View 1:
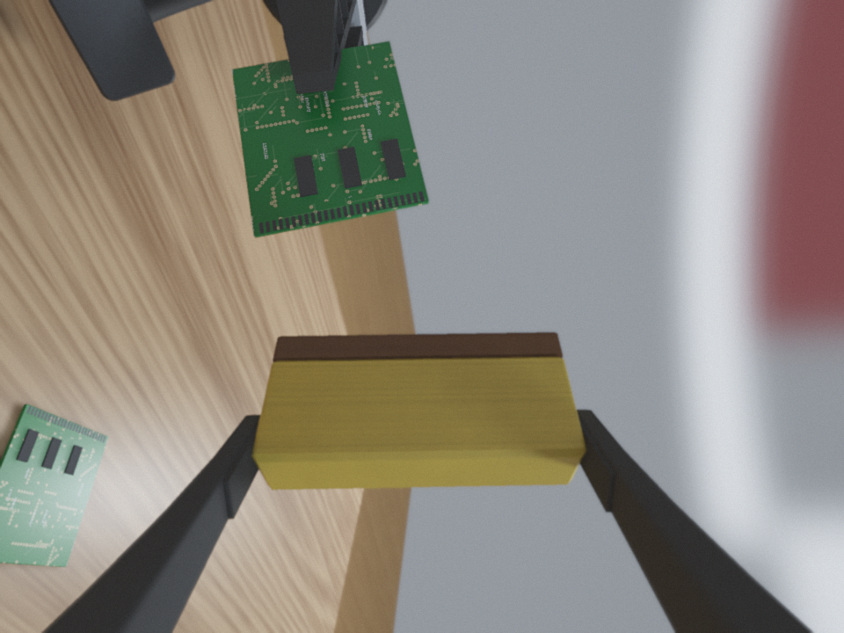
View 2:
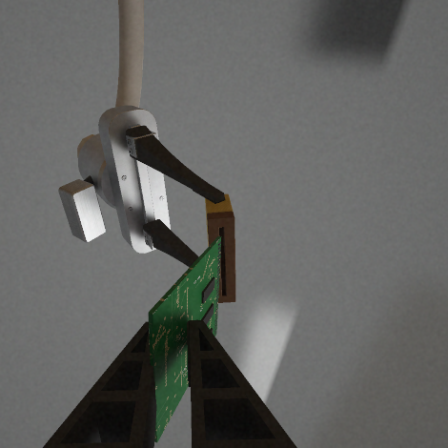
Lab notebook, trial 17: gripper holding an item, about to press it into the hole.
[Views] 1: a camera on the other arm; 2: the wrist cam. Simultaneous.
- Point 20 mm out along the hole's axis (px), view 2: (226, 284)
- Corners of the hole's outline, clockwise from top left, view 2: (219, 227), (223, 227), (226, 295), (222, 296)
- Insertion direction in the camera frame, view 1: [0.02, 0.75, -0.66]
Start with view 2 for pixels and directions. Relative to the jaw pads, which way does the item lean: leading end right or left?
Right
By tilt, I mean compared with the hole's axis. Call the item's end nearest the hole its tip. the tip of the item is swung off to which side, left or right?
right
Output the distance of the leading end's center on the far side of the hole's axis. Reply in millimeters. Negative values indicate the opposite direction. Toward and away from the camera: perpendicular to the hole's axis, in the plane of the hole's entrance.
-23
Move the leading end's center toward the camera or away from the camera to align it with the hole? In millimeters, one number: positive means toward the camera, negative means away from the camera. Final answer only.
-23
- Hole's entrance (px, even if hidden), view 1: (418, 353)
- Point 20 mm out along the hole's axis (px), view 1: (417, 296)
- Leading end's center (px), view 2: (217, 287)
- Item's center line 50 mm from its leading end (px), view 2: (171, 355)
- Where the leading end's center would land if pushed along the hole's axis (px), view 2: (211, 235)
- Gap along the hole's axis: 47 mm
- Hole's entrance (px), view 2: (222, 264)
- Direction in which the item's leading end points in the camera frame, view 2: [0.42, -0.31, 0.85]
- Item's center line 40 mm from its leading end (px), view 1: (322, 113)
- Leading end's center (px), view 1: (342, 219)
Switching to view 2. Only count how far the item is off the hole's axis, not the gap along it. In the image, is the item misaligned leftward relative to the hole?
Yes
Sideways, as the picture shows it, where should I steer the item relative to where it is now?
Further right
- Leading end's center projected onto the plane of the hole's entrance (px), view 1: (326, 338)
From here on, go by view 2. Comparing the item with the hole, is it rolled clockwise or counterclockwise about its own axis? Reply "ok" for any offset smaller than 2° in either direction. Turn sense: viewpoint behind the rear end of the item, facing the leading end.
Clockwise
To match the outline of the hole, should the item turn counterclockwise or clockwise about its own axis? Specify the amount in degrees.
Counterclockwise, 3°
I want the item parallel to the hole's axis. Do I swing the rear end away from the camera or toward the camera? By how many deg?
Away, 14°
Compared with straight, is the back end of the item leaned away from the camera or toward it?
Toward the camera
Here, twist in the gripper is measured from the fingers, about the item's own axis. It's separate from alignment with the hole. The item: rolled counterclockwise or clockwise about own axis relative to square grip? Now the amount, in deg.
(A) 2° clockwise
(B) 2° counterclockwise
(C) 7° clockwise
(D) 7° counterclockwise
A
